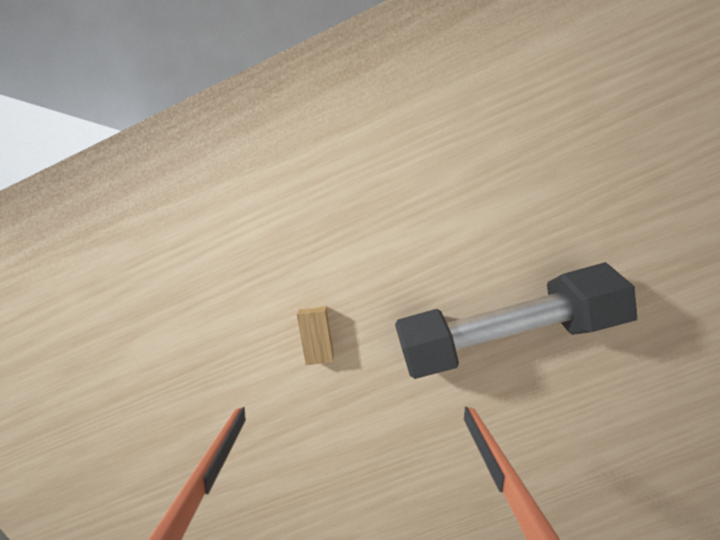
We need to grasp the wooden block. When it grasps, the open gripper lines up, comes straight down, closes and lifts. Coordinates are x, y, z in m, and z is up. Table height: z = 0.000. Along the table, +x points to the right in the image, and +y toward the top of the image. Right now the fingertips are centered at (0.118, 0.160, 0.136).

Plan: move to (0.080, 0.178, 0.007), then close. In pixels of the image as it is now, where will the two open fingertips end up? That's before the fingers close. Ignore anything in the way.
(253, 296) and (372, 296)

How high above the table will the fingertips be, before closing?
0.007 m

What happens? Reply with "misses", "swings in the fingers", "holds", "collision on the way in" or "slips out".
misses

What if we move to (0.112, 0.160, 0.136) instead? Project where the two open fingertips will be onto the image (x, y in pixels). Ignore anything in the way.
(234, 413) and (452, 412)

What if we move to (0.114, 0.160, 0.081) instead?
(269, 356) and (429, 356)

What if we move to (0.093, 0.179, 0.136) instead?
(187, 378) and (413, 377)

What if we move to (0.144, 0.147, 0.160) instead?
(291, 480) and (544, 478)
